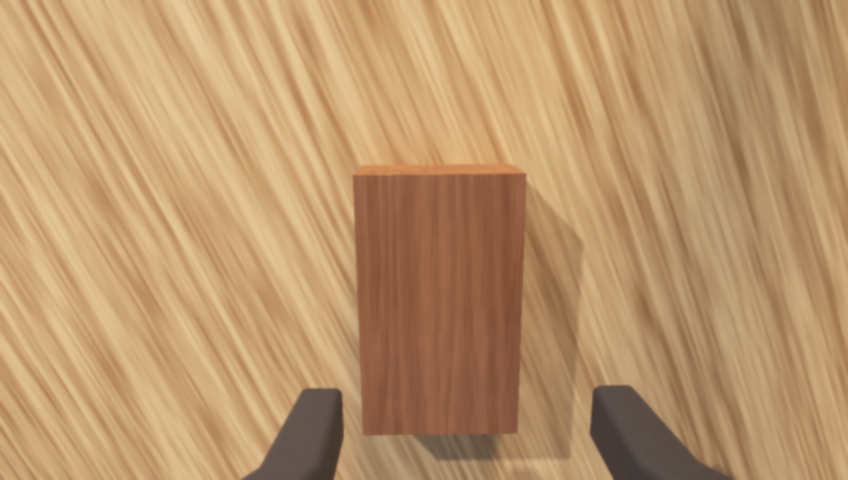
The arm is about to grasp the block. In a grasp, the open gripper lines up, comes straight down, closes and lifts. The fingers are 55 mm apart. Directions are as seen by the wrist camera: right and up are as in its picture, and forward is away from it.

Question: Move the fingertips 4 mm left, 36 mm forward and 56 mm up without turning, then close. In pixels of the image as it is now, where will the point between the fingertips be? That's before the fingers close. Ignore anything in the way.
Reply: (442, 178)

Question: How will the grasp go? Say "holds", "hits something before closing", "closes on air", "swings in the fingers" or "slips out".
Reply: holds
